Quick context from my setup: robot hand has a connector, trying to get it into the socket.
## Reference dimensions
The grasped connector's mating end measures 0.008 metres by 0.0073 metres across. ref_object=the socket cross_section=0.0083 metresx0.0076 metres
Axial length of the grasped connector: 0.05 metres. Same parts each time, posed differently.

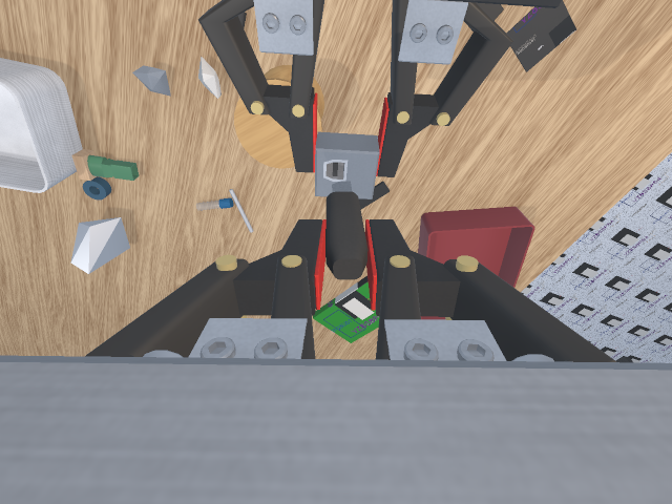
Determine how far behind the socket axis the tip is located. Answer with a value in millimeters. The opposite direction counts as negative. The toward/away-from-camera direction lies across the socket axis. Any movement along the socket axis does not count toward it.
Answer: 1.1
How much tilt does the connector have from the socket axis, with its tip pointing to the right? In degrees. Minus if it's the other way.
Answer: -2.3
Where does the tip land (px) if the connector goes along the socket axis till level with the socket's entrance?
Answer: [341, 173]

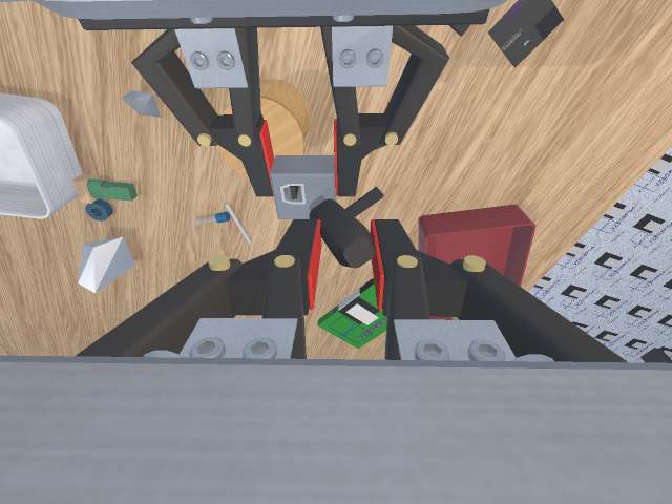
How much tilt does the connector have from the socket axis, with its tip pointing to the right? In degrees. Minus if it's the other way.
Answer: -11.7
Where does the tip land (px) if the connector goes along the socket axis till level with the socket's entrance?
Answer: [320, 196]
